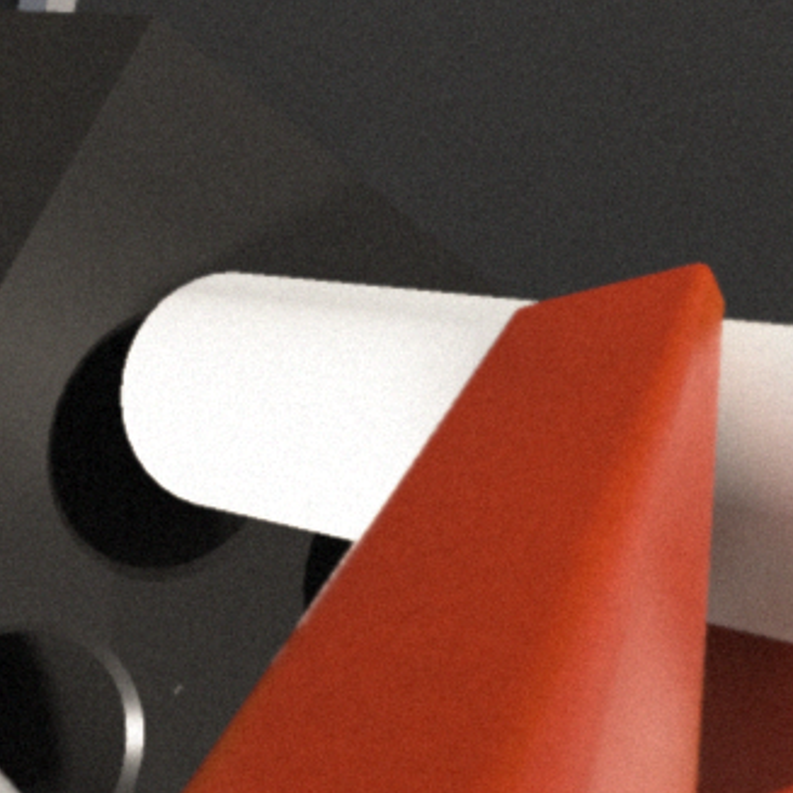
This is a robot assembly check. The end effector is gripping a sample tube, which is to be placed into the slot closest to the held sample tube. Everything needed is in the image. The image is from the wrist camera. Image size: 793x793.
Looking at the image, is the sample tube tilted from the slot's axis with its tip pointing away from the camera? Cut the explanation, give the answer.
Yes

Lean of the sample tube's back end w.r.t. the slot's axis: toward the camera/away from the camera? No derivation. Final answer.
Toward

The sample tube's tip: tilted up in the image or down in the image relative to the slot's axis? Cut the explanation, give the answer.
Down

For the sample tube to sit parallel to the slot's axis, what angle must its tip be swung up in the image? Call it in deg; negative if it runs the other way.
2

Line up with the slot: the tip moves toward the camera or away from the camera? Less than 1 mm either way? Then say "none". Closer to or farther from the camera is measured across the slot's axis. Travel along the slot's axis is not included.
Toward

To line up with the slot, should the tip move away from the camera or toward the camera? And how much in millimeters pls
Toward, 2.0 mm

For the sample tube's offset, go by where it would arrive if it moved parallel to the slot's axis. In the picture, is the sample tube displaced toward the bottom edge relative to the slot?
No

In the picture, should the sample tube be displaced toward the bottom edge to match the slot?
Yes
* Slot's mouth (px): [178, 443]
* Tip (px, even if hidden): [223, 388]
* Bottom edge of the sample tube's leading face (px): [198, 490]
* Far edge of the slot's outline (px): [281, 466]
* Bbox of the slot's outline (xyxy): [58, 315, 286, 571]
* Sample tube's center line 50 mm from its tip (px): [737, 472]
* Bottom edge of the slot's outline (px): [145, 569]
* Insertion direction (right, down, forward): [-0.82, -0.14, 0.56]
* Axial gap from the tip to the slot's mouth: 0.7 mm
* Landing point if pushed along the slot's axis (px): [218, 387]
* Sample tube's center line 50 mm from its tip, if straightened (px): [764, 507]
